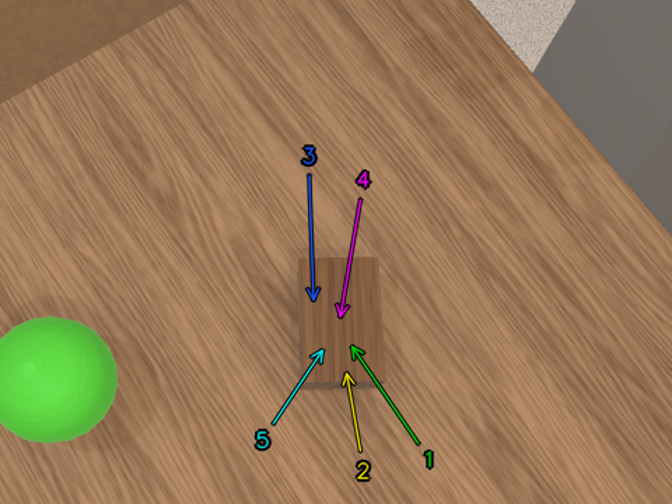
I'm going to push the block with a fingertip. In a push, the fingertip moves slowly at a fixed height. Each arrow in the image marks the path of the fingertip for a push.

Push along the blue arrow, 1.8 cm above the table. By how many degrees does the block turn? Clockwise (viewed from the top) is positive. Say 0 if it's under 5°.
-19
